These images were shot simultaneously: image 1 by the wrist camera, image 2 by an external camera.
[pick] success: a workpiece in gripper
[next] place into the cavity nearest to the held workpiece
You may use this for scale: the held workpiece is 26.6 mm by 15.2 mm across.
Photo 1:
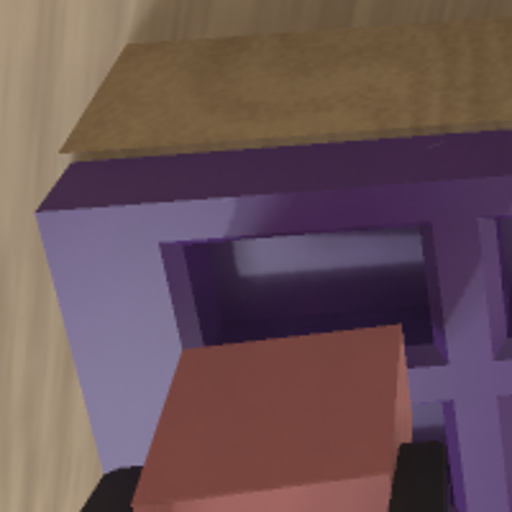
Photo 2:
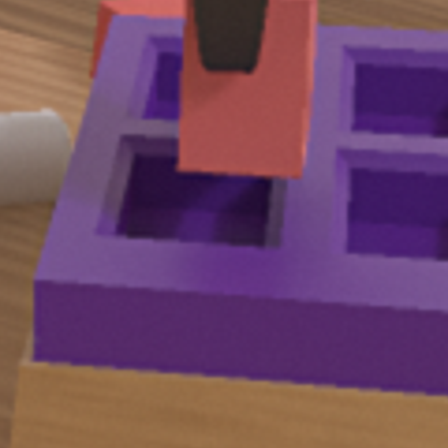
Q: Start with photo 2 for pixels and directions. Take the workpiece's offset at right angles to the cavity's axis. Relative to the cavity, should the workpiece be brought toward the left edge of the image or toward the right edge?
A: It should be brought toward the left edge.

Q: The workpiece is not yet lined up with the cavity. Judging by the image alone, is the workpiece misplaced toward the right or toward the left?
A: Toward the right

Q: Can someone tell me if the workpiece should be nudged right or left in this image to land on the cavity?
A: It should be nudged left.

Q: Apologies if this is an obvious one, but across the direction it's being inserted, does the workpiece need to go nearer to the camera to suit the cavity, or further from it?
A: further

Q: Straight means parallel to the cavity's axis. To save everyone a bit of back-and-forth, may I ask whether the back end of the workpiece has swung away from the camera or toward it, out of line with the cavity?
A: Away

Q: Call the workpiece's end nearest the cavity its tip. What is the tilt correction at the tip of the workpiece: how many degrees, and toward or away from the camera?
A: 4° away from the camera
